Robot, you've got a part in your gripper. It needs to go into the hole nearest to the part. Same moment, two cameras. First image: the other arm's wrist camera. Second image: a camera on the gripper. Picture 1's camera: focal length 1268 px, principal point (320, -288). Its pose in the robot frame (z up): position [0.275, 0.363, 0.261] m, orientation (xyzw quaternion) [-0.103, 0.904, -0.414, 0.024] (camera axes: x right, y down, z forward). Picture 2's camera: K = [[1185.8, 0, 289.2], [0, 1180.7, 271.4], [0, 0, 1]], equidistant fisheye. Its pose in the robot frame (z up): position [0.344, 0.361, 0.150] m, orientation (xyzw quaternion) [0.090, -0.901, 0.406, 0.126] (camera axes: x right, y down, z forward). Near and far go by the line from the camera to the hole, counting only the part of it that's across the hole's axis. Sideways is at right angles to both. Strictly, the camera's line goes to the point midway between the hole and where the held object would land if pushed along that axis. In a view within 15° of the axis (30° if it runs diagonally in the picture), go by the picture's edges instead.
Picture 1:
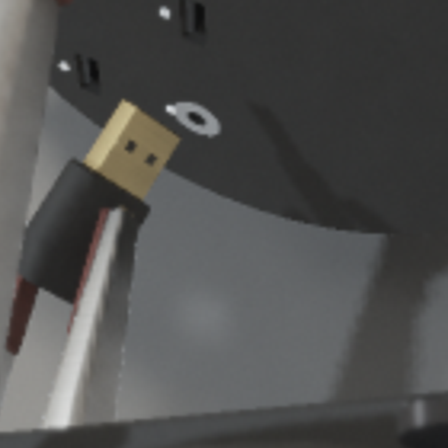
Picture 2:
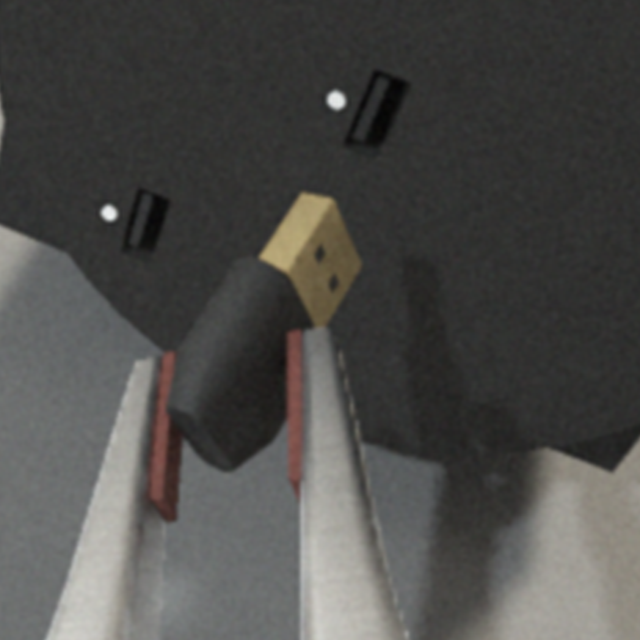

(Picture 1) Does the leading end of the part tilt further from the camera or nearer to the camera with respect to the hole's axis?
Nearer
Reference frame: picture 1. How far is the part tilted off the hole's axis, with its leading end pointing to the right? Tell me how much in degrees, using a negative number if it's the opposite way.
2
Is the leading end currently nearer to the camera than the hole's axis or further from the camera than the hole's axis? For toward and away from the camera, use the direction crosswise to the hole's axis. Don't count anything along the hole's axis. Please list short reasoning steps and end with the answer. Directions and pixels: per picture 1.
Picture 1: leading end at (152, 118), hole at (192, 22)
Picture 2: leading end at (333, 229), hole at (376, 115)
Let g be the gap along the axis, d the offset away from picture 1's camera, and s the offset to the right in picture 1
s ≈ 2.4 mm
In picture 1 it looks 16.9 mm out along the axis: 0.86 g + 0.51 d = 16.9
In picture 2 it looks 14.3 mm out along the axis: 0.52 g + 0.79 d + 0.32 s = 14.3
Solving: g = 15.6 mm, d = 6.9 mm
Final answer: Further
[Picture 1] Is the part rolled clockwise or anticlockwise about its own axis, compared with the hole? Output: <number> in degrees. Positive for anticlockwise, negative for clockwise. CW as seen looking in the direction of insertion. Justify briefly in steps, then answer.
Across its leading end, its midline runs from (130, 102) to (174, 133)
Matched to the hole, that would run from (143, 110) to (161, 124)
So it's rolled about 32° anticlockwise
Final answer: 32
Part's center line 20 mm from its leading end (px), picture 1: (84, 227)
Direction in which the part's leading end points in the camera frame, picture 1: [0.51, -0.78, 0.35]
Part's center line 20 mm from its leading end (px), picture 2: (249, 362)
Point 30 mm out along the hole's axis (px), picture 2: (326, 256)
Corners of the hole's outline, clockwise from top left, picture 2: (374, 67), (412, 83), (377, 161), (341, 146)
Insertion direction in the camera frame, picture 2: [0.23, -0.60, 0.77]
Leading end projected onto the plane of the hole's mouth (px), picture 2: (357, 159)
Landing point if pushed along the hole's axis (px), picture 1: (194, 46)
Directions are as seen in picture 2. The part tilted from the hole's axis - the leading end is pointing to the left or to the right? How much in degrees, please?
11° right
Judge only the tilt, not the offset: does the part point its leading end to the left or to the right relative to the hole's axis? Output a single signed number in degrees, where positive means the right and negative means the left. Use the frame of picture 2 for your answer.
11
